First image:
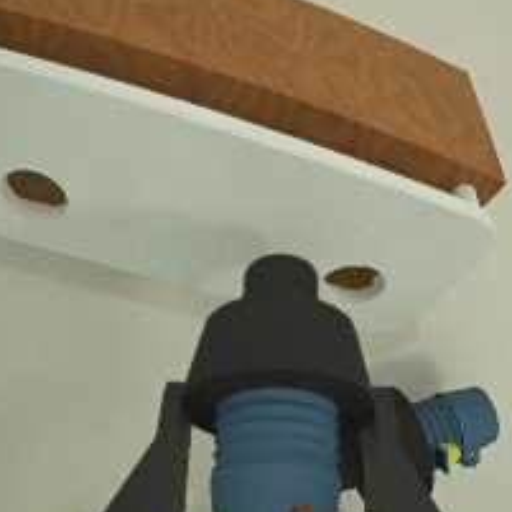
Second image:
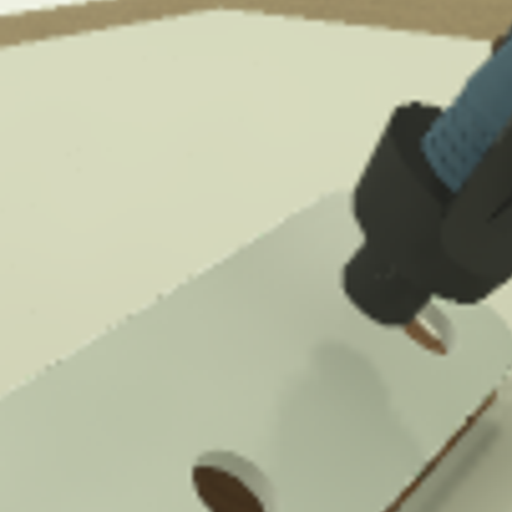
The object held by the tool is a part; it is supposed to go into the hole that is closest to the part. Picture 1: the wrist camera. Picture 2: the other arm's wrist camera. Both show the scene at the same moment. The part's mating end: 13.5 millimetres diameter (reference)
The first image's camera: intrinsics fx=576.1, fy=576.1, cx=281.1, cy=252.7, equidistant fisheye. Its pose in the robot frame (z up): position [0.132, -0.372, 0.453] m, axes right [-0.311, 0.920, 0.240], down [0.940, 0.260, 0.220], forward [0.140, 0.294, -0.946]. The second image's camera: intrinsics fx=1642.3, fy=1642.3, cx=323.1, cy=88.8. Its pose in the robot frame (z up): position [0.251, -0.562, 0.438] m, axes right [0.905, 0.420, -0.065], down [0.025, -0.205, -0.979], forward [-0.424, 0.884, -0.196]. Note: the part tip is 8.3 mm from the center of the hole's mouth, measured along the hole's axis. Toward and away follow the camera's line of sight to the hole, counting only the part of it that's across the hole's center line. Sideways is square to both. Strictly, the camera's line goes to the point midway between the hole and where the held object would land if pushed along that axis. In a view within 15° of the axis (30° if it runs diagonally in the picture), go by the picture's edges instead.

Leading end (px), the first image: (281, 275)
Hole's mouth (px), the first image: (353, 285)
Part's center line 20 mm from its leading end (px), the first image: (278, 375)
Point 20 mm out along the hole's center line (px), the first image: (358, 370)
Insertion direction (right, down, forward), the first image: [0.02, -0.78, 0.63]
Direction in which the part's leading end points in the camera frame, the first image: [0.02, -0.78, 0.63]
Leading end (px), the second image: (375, 296)
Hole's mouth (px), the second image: (425, 322)
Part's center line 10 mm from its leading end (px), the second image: (411, 252)
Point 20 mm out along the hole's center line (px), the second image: (495, 240)
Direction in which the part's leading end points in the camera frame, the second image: [-0.54, 0.73, 0.42]
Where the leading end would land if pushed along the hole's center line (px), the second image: (346, 332)
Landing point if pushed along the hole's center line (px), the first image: (282, 240)
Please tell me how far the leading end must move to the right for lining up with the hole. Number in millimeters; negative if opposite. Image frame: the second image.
8.7
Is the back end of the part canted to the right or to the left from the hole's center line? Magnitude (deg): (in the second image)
0.0°
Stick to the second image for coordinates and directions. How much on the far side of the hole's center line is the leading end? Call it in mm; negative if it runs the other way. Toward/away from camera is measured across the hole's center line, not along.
-18.7
